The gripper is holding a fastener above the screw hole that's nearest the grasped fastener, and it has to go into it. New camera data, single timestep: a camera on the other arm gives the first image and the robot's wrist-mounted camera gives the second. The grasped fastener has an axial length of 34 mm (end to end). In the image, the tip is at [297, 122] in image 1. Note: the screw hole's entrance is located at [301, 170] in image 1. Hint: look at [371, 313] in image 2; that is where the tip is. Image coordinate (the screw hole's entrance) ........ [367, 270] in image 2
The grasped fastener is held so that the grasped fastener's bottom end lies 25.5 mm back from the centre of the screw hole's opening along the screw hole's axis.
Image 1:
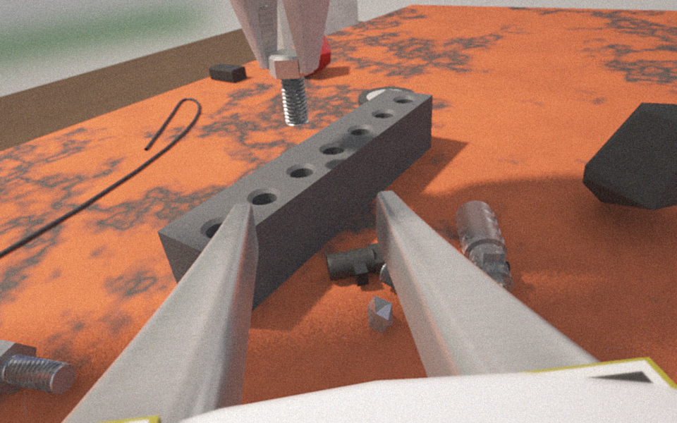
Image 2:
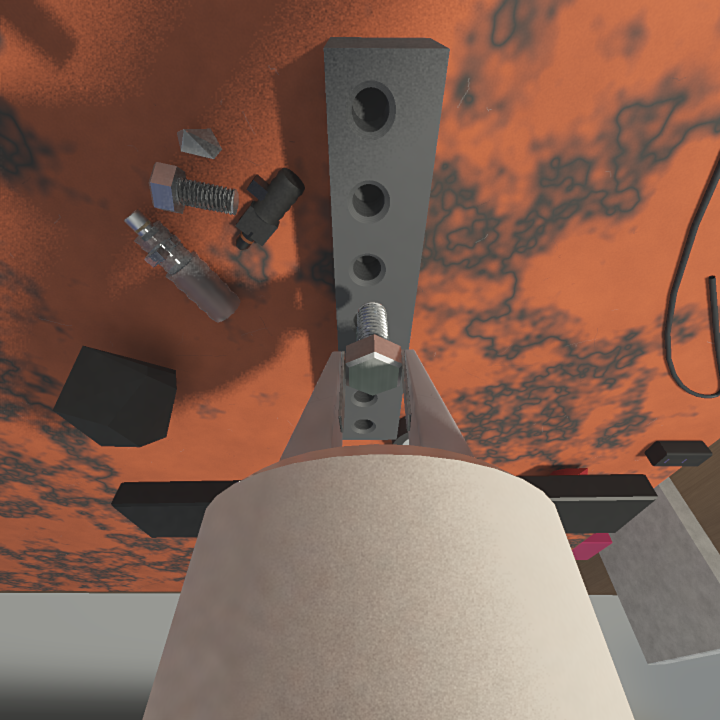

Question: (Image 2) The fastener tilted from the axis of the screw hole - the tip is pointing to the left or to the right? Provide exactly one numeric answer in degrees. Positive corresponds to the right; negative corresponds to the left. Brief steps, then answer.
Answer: Tip at [371, 313]
30 mm back along its center line: [373, 367]
If it were straight, that would be at [374, 367]
The difference has a component of 1.3 px to the left
At about 2.93 px/mm, that's 1.3 / 2.93 = 0.4 mm
Its rear end leans asin(0.4 / 30) = 1° that way, so its tip points to the right
Answer: 1
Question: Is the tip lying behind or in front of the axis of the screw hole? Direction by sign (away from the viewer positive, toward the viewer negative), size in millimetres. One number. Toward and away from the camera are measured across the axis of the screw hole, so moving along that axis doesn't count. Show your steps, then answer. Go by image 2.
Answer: Image 2: tip at [371, 313], screw hole at [367, 270]
Image 1: tip at [297, 122], screw hole at [301, 170]
Let g be the gap along the axis, d the offset away from image 2's camera, and s the offset to the right in image 2
s ≈ 1.1 mm
In image 2 it looks 16.6 mm out along the axis: 0.52 g + 0.86 d - 0.01 s = 16.6
In image 1 it looks 24.4 mm out along the axis: 0.89 g + 0.35 d + 0.29 s = 24.4
Solving: g = 25.5 mm, d = 3.9 mm
Answer: 3.9
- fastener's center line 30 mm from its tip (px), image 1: [290, 62]
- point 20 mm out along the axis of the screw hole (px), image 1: [296, 135]
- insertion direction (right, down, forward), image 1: [0.08, 0.83, 0.54]
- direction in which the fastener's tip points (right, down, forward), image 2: [0.01, -0.71, 0.70]
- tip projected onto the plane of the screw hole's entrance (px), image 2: [370, 278]
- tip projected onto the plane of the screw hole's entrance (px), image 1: [303, 166]
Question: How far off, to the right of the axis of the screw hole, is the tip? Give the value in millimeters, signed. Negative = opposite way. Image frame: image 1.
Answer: 1.6
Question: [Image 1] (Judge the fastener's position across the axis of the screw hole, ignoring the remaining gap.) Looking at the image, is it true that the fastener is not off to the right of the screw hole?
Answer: No
